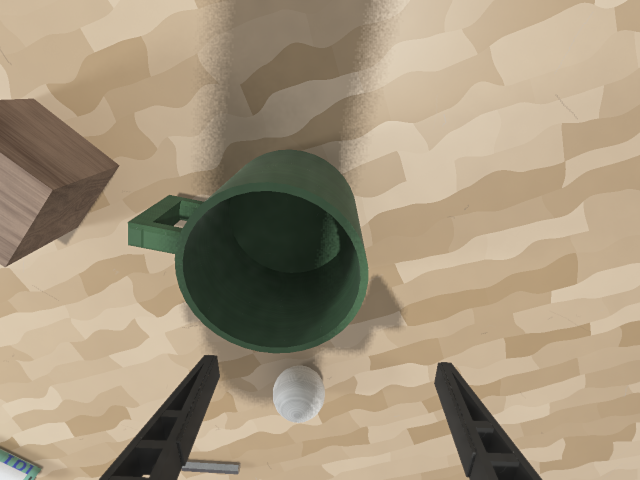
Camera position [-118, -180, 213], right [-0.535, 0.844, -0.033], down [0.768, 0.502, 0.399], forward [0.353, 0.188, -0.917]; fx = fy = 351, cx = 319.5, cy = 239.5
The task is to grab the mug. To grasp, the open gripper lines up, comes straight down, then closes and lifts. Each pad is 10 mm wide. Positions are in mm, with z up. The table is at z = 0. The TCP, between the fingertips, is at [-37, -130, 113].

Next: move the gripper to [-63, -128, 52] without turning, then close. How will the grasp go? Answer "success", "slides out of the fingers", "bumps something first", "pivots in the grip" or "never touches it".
success
